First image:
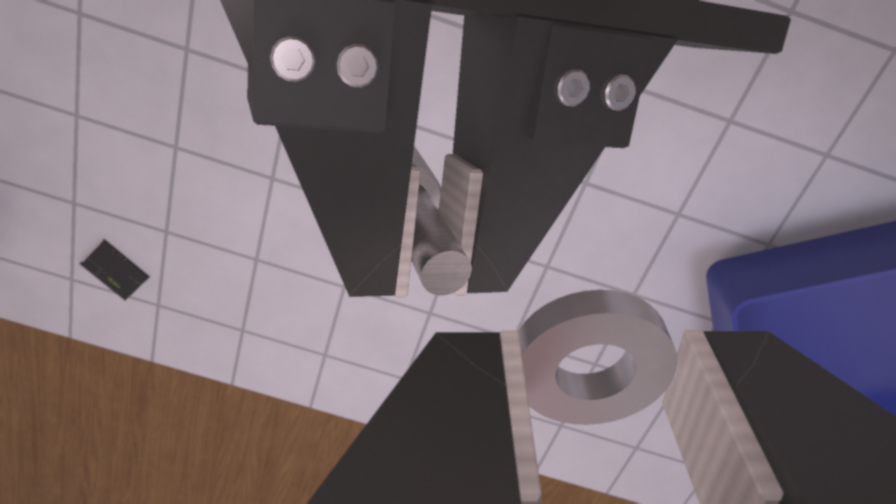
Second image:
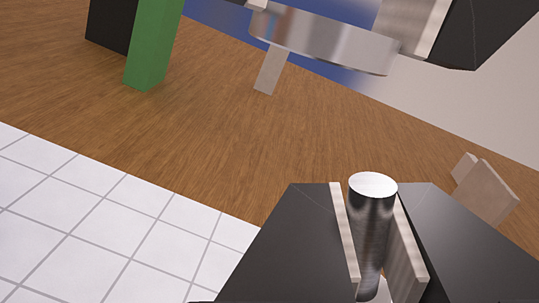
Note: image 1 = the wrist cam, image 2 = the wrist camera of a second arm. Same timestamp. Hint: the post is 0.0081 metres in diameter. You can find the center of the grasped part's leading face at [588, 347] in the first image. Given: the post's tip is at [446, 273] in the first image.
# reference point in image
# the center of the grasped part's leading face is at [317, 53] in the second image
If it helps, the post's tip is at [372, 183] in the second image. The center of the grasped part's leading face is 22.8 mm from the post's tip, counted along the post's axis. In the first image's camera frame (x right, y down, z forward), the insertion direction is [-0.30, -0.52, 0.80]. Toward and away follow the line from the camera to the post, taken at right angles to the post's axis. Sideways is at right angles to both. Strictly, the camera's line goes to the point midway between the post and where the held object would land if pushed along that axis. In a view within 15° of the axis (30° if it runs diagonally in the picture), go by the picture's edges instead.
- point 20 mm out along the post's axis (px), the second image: [390, 67]
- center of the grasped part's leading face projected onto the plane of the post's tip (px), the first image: [517, 253]

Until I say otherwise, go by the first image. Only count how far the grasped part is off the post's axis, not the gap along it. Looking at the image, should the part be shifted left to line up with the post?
Yes
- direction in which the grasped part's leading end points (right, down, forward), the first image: [0.00, -0.59, 0.81]
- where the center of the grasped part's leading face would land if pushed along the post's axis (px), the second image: [309, 196]

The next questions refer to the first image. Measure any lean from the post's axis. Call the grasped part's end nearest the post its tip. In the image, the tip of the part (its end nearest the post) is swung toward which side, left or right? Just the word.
right

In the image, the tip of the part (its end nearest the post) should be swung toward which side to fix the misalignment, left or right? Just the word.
left
